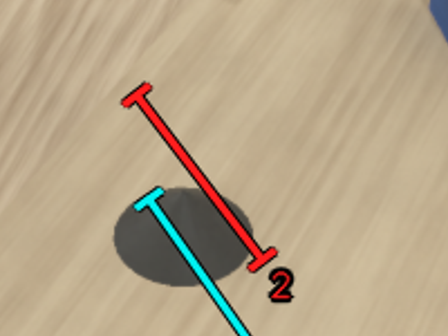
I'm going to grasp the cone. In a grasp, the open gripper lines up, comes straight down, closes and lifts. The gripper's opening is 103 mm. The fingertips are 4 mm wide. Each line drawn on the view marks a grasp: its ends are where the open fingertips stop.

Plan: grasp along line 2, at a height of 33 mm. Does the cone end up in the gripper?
No.
